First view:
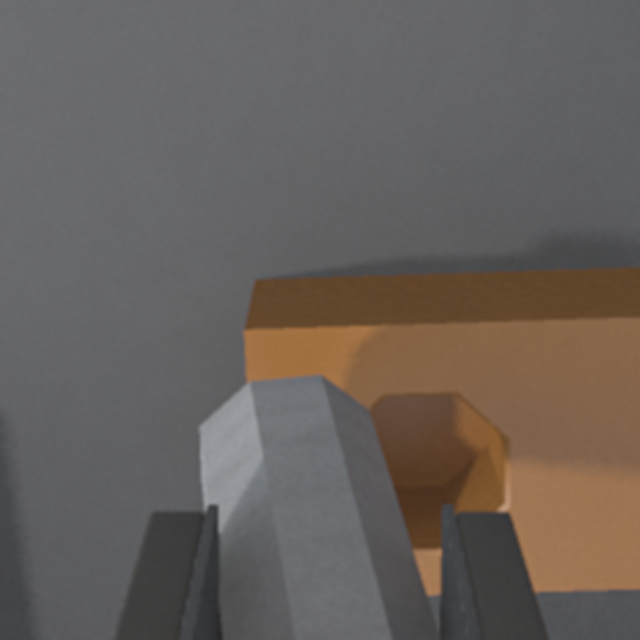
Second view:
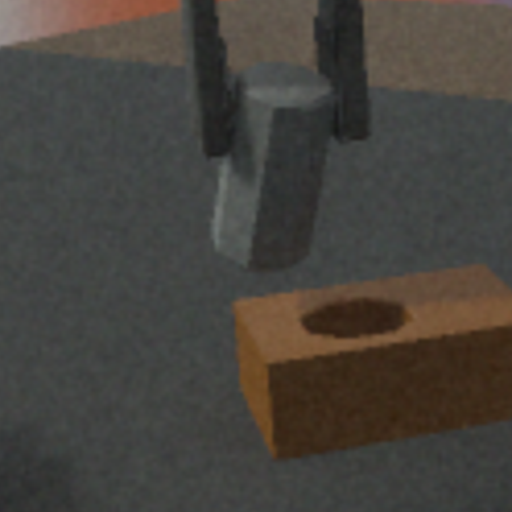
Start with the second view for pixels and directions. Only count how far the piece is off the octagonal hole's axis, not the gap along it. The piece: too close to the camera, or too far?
Too far
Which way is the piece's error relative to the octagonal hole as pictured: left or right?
Left
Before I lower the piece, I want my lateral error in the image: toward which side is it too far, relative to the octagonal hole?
The left.
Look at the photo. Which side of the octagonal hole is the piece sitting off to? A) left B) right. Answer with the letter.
A
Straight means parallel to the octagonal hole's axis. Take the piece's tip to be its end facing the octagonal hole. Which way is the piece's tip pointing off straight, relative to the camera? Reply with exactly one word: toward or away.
away
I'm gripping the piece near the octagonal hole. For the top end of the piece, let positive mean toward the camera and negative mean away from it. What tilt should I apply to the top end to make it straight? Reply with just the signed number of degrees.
-14
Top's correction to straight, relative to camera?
14° away from the camera.
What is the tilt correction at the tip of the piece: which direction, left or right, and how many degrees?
Right, 13°
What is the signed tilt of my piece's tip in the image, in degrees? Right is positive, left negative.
-13°
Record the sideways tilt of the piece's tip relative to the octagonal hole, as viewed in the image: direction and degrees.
Left, 13°
